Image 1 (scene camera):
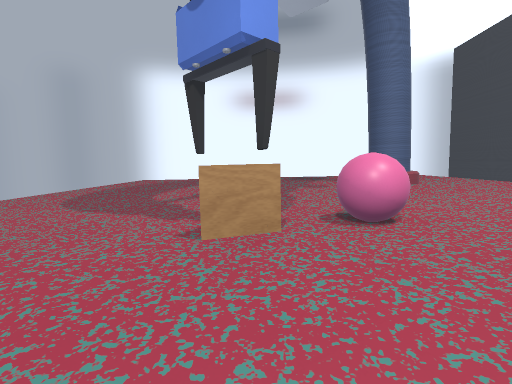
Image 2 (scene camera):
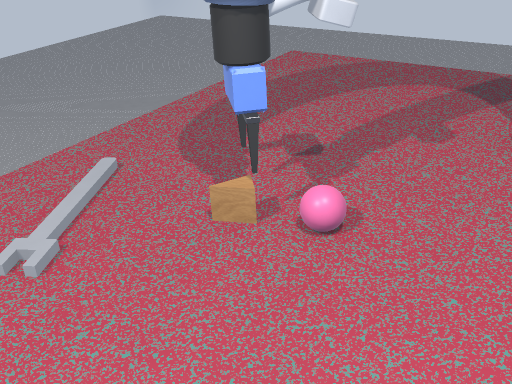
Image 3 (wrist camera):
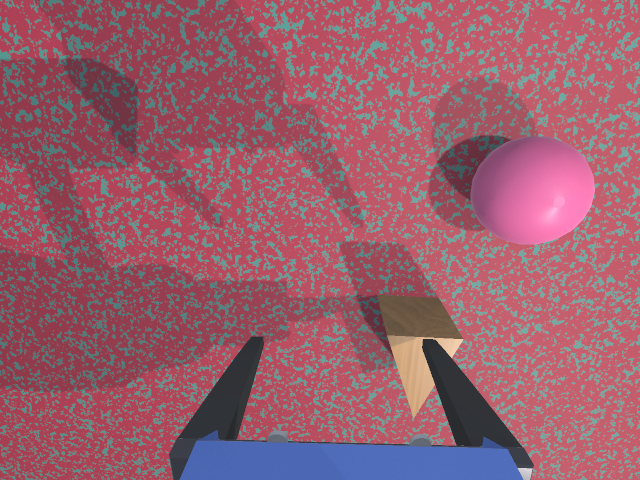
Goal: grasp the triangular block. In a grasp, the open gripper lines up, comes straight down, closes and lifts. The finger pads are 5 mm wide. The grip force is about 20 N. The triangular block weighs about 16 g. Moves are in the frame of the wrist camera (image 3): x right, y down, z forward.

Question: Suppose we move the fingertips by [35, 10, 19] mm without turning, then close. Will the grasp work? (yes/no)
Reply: yes
